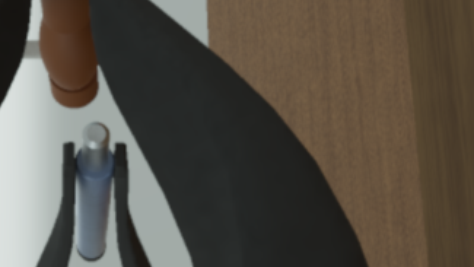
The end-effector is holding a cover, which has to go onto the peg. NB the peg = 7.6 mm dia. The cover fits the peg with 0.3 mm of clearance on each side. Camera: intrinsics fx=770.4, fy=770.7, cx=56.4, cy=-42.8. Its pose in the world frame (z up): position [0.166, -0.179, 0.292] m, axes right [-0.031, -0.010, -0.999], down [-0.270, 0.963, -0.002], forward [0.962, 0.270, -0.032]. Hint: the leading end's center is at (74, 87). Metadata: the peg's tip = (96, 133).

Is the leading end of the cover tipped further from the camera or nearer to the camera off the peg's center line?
nearer
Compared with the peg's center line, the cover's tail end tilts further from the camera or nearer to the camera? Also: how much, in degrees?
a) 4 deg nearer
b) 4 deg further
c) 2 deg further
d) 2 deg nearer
b
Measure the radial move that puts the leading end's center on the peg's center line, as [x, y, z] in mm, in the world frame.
[-2.6, 1.8, -5.5]
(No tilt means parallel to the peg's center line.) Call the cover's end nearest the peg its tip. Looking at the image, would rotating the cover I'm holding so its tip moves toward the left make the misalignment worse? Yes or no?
No
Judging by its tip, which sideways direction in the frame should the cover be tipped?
Left
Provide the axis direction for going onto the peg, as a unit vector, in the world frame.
[0.66, 0.75, -0.05]
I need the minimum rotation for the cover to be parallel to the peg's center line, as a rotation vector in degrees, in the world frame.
[2, -2, -5]
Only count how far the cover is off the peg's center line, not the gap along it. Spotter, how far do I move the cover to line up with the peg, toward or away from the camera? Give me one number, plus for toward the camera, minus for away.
+2.9 mm
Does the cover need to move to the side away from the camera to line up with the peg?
No
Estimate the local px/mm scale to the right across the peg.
3.7
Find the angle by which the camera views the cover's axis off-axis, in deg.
28
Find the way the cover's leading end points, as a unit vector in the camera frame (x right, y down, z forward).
[0.07, 0.61, 0.79]
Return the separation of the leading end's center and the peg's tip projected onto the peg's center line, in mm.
23.5
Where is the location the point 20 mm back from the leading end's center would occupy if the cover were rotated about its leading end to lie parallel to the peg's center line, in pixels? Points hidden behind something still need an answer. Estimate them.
(74, 50)
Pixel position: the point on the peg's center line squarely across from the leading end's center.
(97, 98)
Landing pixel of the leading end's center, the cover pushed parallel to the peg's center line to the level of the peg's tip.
(75, 122)
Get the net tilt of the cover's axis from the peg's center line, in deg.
5
